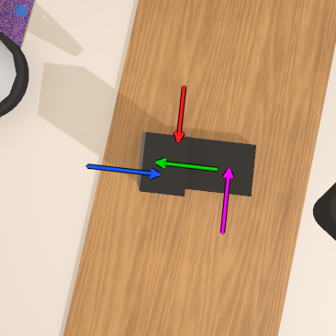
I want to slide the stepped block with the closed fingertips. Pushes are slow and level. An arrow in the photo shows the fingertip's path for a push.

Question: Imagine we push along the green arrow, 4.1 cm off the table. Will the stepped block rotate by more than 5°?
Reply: No.
